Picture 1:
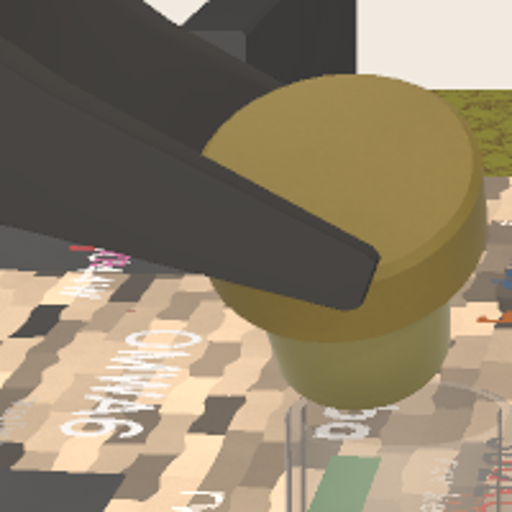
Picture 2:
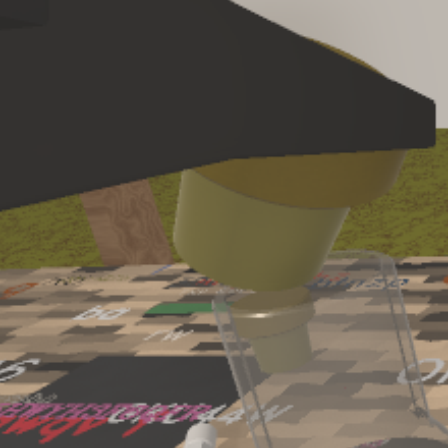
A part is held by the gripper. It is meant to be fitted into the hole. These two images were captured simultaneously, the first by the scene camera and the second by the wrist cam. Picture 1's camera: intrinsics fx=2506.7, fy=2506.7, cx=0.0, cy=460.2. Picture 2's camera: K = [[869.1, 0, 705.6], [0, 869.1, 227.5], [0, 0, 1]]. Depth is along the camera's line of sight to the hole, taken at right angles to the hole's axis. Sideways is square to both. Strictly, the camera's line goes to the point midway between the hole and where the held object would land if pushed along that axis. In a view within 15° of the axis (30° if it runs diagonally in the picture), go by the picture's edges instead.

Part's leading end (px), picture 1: (361, 341)
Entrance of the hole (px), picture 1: (400, 412)
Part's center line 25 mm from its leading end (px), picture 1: (338, 200)
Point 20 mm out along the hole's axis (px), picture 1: (401, 249)
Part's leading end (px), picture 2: (251, 246)
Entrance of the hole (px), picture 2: (305, 279)
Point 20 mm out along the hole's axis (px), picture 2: (272, 159)
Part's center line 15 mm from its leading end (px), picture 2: (276, 167)
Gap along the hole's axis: 7.6 mm
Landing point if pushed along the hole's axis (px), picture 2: (264, 292)
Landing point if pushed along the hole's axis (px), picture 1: (361, 401)

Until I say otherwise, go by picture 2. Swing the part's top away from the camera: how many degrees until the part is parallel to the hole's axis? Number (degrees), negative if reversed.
+25

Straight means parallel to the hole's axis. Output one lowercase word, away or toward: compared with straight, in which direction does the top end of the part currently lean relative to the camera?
toward

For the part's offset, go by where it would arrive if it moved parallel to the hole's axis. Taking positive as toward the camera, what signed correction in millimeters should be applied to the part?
-1.5 mm

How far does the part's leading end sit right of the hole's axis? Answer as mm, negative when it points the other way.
-6.1

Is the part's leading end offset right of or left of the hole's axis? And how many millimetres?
Left, 6.1 mm

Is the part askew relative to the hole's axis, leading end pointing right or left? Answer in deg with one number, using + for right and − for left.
-24

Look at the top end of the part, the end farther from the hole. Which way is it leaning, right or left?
Right

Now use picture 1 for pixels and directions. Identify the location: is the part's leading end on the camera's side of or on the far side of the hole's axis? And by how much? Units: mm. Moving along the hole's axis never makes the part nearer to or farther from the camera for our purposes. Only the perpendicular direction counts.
Far side, 4.3 mm

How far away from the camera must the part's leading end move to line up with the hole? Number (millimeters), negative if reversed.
-4.3
